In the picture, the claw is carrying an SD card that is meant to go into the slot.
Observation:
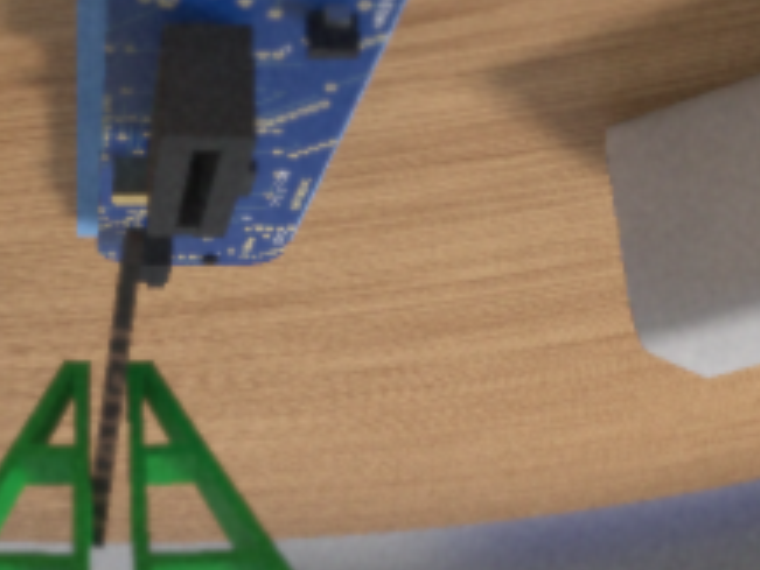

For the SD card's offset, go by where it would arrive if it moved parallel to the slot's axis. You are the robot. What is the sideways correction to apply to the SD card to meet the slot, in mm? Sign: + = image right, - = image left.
+6.9 mm
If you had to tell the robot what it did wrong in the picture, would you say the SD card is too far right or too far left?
I'd say it's too far left.
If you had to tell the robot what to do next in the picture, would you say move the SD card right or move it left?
I'd say move it right.
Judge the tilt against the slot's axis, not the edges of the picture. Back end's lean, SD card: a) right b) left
b
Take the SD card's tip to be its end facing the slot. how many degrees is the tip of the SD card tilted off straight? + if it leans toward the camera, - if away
+20.7°
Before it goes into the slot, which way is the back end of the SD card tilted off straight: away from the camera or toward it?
The back end is tilted 20.7° away from the camera.
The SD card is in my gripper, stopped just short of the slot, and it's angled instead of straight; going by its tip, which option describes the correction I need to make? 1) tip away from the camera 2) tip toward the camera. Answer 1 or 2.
1
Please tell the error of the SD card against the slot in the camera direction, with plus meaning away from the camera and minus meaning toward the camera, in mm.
-7.8 mm
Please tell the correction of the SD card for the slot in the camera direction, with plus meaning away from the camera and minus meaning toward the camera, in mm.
+7.8 mm
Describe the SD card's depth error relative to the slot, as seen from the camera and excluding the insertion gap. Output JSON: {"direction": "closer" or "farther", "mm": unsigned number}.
{"direction": "closer", "mm": 7.8}
